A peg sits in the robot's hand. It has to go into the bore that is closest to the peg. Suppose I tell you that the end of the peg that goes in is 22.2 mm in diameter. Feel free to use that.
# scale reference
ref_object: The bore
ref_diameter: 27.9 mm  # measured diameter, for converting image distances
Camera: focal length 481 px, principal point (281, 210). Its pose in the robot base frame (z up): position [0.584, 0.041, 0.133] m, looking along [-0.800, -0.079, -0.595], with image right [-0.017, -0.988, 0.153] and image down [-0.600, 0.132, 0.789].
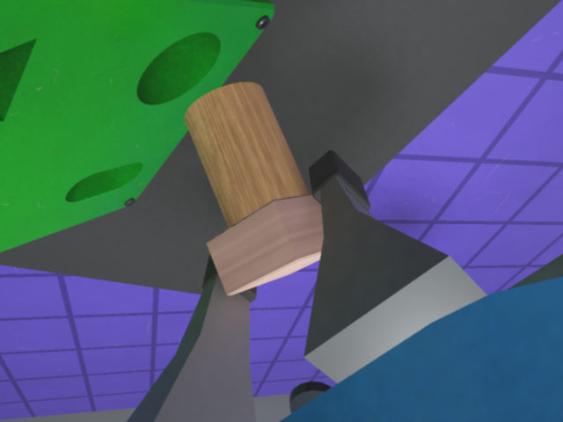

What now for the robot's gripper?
Swing the peg's rear end 14° right and 4° away from the camera, pivoting on its leading end. Shift the peg 3.4 mm left and 5.2 mm away from the camera. Then guide it straight in.

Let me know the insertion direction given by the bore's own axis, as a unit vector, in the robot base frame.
[0.39, 0.49, -0.78]

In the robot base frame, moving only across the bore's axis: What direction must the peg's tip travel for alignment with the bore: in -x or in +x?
-x

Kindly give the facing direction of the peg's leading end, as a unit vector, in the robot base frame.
[0.41, 0.25, -0.88]

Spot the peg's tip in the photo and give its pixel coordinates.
(224, 106)

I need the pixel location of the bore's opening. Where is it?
(180, 70)

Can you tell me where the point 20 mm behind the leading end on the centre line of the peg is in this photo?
(253, 174)

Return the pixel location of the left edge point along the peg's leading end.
(186, 124)

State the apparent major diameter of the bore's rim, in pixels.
100

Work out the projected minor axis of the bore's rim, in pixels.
47

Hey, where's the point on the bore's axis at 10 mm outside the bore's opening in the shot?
(201, 97)

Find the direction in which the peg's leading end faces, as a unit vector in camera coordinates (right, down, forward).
[-0.39, -0.90, 0.17]

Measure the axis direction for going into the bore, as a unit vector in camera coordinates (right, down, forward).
[-0.61, -0.78, 0.11]

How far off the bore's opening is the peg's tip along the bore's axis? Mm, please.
18.0 mm

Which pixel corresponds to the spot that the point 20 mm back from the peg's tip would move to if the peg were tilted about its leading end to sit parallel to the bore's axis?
(270, 164)

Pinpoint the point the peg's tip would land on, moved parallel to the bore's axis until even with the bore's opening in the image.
(184, 55)

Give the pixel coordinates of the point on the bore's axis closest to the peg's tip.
(218, 119)
